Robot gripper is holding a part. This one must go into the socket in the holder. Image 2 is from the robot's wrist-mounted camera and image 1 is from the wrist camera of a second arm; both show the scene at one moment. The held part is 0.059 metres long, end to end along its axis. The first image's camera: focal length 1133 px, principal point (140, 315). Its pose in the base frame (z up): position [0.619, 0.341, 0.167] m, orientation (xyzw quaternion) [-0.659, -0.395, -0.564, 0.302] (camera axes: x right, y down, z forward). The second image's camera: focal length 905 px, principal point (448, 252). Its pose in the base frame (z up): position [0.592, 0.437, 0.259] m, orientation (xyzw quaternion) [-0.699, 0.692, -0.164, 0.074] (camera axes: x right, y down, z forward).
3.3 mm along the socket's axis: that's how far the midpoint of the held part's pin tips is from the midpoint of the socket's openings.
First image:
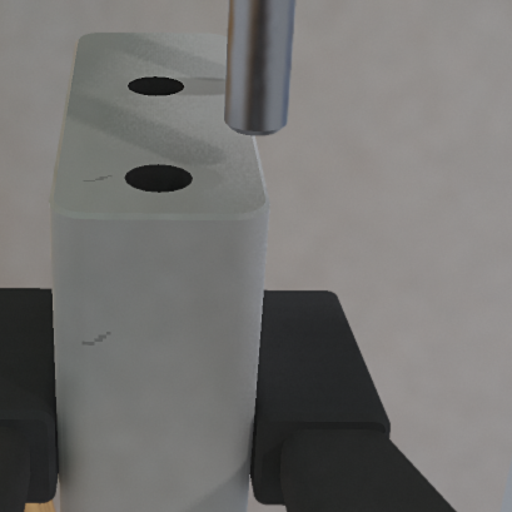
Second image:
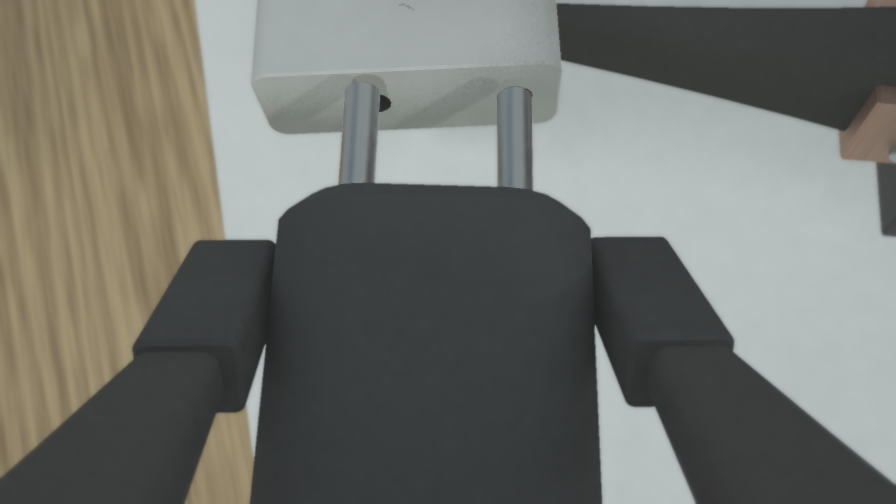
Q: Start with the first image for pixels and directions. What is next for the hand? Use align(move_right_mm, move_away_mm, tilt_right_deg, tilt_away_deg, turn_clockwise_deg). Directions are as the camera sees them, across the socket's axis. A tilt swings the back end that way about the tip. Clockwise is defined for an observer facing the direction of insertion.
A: align(-7.4, -0.7, 0, -2, -4)
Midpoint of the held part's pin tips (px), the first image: (254, 86)
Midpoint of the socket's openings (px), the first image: (157, 127)
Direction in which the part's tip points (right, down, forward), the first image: [0.00, 0.88, 0.48]
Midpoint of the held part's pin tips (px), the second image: (438, 90)
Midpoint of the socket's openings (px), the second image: (443, 100)
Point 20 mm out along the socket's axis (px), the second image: (446, 236)
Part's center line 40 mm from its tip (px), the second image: (429, 406)
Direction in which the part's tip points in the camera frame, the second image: [0.02, -0.92, 0.38]
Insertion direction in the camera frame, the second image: [-0.02, -0.92, 0.39]
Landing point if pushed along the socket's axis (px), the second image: (438, 68)
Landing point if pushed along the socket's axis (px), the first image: (251, 127)
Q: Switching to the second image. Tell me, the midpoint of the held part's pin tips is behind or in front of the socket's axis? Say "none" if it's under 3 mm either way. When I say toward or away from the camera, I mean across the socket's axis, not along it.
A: In front
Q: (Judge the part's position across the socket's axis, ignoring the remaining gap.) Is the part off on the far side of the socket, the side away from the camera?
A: No
